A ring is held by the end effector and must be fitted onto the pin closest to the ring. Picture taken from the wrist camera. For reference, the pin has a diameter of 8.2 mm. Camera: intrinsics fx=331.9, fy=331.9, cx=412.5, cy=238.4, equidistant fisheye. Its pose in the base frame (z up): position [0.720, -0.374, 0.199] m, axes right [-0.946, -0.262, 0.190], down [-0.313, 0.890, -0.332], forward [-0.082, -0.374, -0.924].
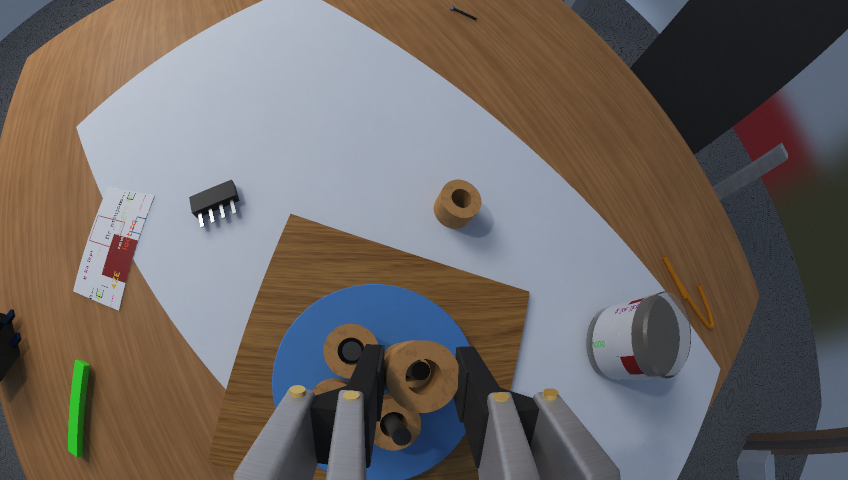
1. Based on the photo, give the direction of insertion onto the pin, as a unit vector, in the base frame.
[0.00, 0.00, -1.00]
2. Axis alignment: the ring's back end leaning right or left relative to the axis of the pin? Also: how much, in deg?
Left, 1°
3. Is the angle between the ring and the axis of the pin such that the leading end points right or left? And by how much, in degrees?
Right, 1°
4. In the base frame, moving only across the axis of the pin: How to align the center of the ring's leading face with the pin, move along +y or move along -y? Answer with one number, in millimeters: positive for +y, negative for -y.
-1
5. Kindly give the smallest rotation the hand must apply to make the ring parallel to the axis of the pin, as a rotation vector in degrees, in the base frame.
[3, -1, 0]
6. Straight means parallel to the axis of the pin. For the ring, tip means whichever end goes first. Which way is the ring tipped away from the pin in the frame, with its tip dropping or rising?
rising
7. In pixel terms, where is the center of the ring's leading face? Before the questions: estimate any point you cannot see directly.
(414, 372)
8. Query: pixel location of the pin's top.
(420, 370)
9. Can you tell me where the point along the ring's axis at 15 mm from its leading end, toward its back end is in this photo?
(421, 375)
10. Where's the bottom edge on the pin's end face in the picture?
(420, 380)
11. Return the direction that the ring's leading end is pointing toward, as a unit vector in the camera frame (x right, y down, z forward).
[-0.17, 0.29, 0.94]
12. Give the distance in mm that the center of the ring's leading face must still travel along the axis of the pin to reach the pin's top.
Hard to tell from nearly end-on: roughly 0 to 4 mm. A side view would settle it.
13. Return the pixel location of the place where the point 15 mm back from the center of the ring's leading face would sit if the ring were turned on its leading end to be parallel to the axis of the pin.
(422, 374)
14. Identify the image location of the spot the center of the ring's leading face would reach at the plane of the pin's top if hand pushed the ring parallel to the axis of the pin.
(414, 371)
